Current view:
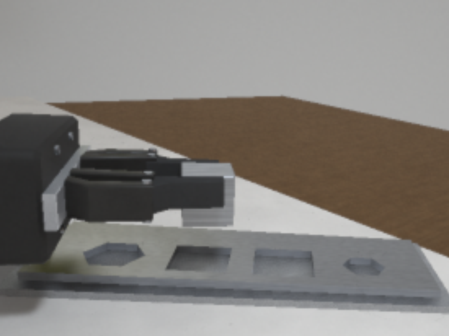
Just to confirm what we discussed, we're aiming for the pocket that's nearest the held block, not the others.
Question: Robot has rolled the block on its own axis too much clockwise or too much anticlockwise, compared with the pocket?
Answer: anticlockwise
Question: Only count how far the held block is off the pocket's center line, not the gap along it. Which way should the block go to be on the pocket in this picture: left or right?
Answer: left
